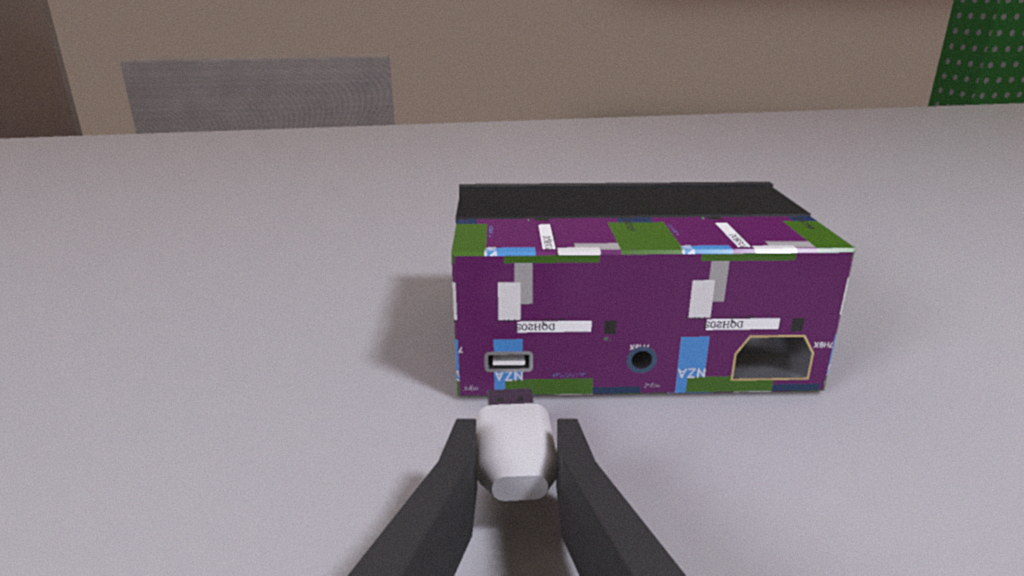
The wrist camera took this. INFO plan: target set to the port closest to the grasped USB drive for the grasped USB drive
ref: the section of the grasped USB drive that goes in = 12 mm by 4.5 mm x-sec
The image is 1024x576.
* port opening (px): (508, 361)
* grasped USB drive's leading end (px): (509, 395)
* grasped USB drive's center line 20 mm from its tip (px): (514, 437)
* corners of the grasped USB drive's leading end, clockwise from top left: (487, 389), (531, 387), (531, 401), (487, 403)
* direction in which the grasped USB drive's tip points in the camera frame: [-0.07, -0.37, 0.93]
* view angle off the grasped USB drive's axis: 30.9°
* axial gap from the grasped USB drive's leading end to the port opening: 18.4 mm
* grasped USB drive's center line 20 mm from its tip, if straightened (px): (510, 440)
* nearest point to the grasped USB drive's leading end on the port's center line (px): (510, 395)
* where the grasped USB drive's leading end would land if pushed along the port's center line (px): (508, 361)
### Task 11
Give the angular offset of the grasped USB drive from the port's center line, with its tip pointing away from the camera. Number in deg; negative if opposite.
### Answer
2.3
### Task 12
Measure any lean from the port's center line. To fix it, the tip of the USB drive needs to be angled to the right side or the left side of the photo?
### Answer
It needs to be angled to the right side.
